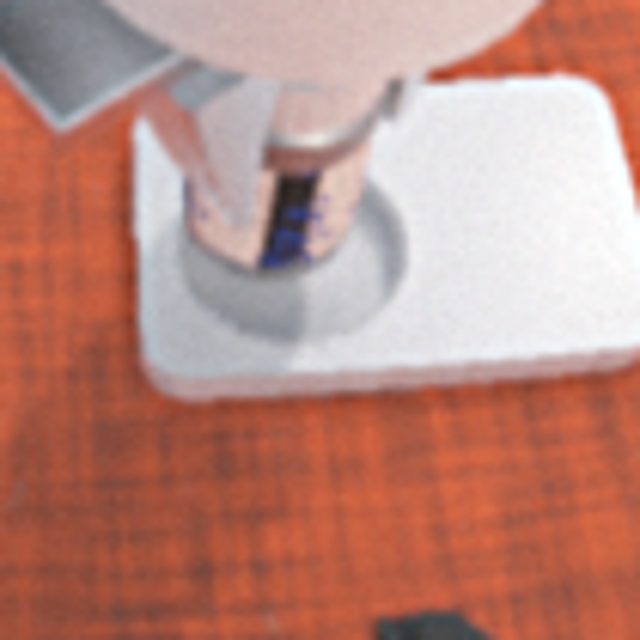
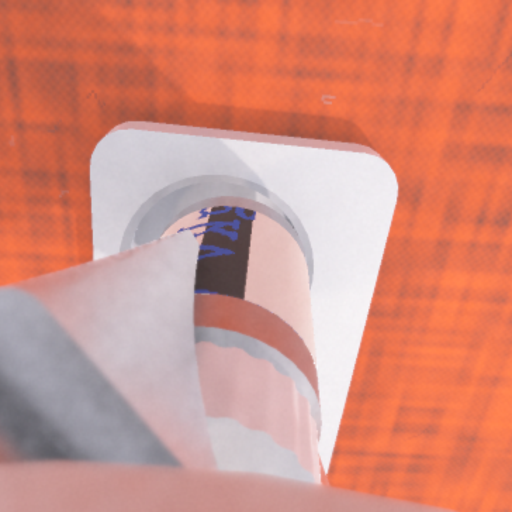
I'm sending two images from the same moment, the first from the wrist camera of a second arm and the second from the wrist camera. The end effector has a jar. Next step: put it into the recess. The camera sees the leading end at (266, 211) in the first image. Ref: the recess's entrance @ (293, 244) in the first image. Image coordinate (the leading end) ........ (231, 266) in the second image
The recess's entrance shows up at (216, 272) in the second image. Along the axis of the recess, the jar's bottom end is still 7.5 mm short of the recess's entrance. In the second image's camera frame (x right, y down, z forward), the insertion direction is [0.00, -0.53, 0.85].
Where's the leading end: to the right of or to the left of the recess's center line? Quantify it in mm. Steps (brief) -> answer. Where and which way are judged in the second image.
Leading end at (231, 266), recess at (216, 272)
Gap along the axis ≈ 7.5 mm
Pushed straight in, it lands at (231, 252)
Its miss has a component of 13.8 px to the right
Scale that way ≈ 4.55 px/mm
Offset = 13.8 / 4.55 = 3.0 mm
So: Right, 3.0 mm
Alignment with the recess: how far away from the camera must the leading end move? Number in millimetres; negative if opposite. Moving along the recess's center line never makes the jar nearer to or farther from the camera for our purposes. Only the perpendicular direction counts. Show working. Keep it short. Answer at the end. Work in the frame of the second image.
The second image: leading end at (231, 266), recess at (216, 272)
The first image: leading end at (266, 211), recess at (293, 244)
Let g be the gap along the axis, d the offset away from the second image's camera, and s the offset to the right in the second image
s ≈ 3.0 mm
In the second image it looks -1.5 mm out along the axis: 0.42 g + 0.91 d - 0.03 s = -1.5
In the first image it looks -5.6 mm across the axis (right is positive): 0.98 d - 0.22 s = -5.6
Solving: g = 7.6 mm, d = -5.0 mm
So: 5.0
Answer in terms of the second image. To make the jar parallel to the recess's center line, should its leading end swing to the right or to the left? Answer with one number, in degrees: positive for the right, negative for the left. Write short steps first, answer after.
Leading end at (231, 266)
30 mm back along its center line: (217, 350)
If it were straight, that would be at (228, 344)
The difference has a component of 11.5 px to the left
At about 6.28 px/mm, that's 11.5 / 6.28 = 1.8 mm
Its back end leans asin(1.8 / 30) = 3° that way, so its leading end points to the right
So: -3
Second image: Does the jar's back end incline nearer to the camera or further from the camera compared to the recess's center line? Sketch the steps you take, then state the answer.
If it were straight, the jar would be seen about 24° from end-on
It's seen about 26° from end-on
Its back end leans 26 - 24 = 2° further from the camera, so its leading end points nearer to the camera
So: Further
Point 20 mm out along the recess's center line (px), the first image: (300, 185)
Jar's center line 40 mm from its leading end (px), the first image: (289, 90)
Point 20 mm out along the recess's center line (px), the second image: (212, 317)
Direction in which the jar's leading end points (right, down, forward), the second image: [0.06, -0.55, 0.83]
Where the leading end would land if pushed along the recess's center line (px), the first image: (264, 232)
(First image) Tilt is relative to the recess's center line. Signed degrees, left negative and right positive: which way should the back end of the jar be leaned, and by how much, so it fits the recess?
-3°
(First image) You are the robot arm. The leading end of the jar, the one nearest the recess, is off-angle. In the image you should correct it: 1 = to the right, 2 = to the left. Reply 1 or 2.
1
